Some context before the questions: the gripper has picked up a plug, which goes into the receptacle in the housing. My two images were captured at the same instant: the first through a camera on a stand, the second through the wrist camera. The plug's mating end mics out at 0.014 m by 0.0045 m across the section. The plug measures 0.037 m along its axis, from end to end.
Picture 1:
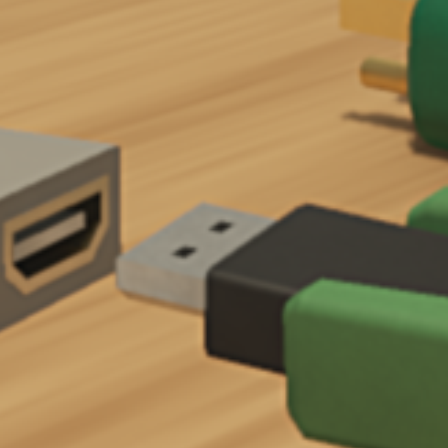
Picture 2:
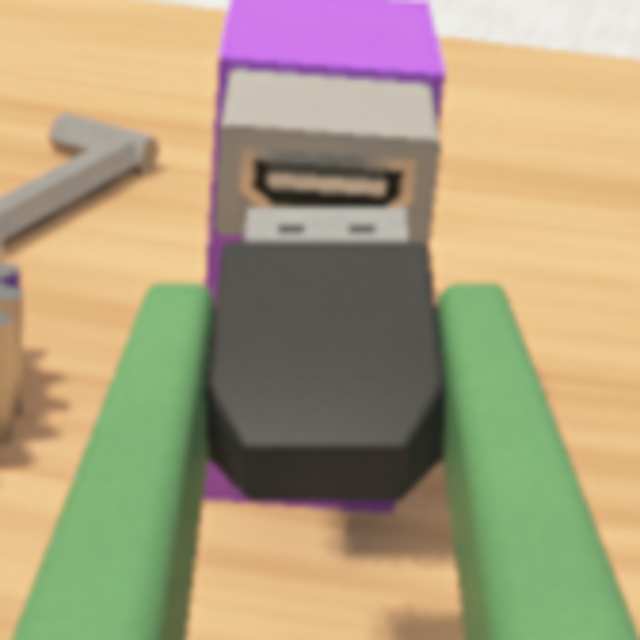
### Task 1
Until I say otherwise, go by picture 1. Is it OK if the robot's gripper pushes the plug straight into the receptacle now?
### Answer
Not yet. Swing the plug's tail end 4 degrees up in the image, pivoting on its tip. Turn it 5 degrees clockwise, as seen from its tail end. Then guide it straight in.
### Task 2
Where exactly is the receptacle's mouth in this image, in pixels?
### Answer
(57, 237)
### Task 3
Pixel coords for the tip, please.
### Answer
(157, 253)
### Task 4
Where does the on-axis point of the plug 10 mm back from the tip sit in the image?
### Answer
(263, 279)
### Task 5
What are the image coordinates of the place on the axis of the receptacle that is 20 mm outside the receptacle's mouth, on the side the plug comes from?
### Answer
(268, 270)
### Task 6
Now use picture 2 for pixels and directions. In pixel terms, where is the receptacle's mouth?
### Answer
(326, 187)
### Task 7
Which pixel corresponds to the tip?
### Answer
(326, 228)
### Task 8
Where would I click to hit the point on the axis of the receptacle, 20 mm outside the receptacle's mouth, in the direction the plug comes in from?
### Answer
(327, 278)
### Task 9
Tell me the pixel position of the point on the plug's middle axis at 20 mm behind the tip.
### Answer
(325, 348)
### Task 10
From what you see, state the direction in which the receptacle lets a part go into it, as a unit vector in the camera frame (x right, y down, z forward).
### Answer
[0.00, -0.27, 0.96]
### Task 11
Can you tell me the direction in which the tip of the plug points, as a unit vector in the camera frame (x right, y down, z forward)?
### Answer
[0.00, -0.34, 0.94]
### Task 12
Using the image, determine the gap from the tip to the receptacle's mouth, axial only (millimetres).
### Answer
9.6
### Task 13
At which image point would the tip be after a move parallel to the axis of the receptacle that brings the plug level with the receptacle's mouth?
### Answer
(326, 187)
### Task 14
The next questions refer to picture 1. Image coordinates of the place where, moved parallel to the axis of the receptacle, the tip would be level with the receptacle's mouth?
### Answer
(57, 237)
